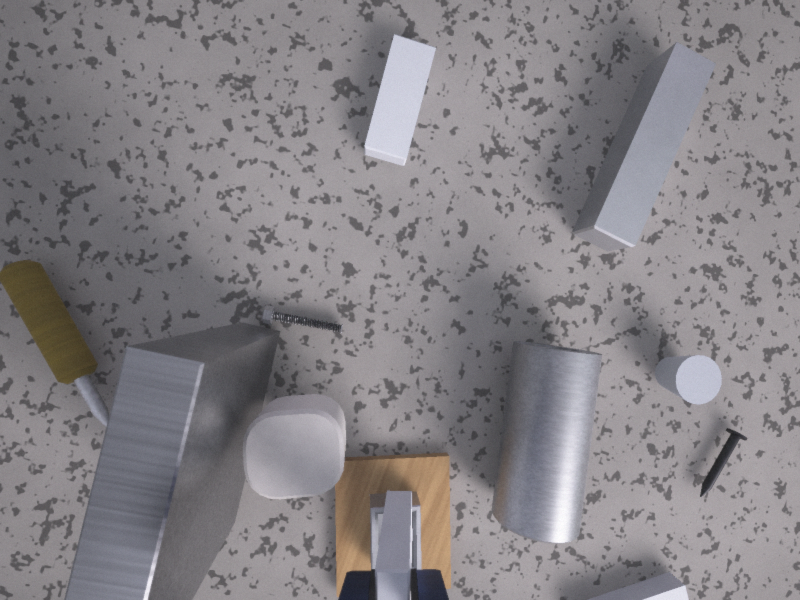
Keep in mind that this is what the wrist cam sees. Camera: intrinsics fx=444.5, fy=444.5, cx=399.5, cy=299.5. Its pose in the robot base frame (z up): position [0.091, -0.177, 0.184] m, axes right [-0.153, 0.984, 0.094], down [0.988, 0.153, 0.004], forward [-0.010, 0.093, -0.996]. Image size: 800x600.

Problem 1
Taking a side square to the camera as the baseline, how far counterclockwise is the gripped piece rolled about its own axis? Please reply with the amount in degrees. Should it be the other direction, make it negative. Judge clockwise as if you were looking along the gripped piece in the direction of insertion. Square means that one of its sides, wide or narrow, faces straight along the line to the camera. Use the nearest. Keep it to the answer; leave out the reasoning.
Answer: 5
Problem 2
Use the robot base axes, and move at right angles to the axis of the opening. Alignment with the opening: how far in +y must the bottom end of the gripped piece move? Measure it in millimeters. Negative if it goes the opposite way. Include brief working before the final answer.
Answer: Move right ≈ -3.2 mm, along [-0.32, 0.95, 0.00]
Move away from the camera ≈ 12.1 mm, along [0.95, 0.32, 0.00]
y: -3.2 × 0.95 + 12.1 × 0.32 = 0.8 mm
So: 0.8
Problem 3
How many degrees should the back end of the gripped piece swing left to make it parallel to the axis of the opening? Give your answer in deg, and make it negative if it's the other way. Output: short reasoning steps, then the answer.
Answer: Leading end at (399, 512)
30 mm back along its center line: (395, 562)
If it were straight, that would be at (408, 559)
The difference has a component of 13.5 px left
At about 3.29 px/mm, that's 13.5 / 3.29 = 4.1 mm
Its back end leans asin(4.1 / 30) = 8° that way, so its leading end points right
So: -8
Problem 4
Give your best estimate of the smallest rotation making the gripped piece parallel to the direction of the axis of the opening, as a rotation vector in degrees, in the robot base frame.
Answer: [-7, -3, 0]
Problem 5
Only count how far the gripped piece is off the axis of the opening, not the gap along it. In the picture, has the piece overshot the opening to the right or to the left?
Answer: It has overshot to the right.
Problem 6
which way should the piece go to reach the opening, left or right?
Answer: left
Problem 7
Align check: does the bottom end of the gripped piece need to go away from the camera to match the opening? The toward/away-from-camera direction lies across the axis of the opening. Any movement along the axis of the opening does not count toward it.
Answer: Yes
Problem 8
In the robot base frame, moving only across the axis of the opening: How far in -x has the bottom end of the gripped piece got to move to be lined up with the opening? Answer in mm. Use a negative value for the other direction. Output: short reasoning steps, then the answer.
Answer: Move right ≈ -3.2 mm, along [-0.32, 0.95, 0.00]
Move away from the camera ≈ 12.1 mm, along [0.95, 0.32, 0.00]
x: -3.2 × -0.32 + 12.1 × 0.95 = 12.5 mm
So: -12.5
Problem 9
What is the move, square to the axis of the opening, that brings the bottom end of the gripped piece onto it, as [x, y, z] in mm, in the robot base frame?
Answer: [12.5, 0.9, 0.0]
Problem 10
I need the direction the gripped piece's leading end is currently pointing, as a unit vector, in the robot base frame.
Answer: [-0.05, 0.13, -0.99]
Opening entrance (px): (396, 542)
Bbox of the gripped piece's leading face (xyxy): [388, 491, 410, 533]
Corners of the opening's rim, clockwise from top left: (378, 515), (413, 513), (414, 569), (379, 571)
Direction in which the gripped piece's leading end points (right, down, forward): [0.04, -0.03, 1.00]
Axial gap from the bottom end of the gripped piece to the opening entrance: 2.5 mm
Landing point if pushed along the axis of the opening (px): (399, 509)
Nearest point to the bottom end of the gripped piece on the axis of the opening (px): (396, 546)
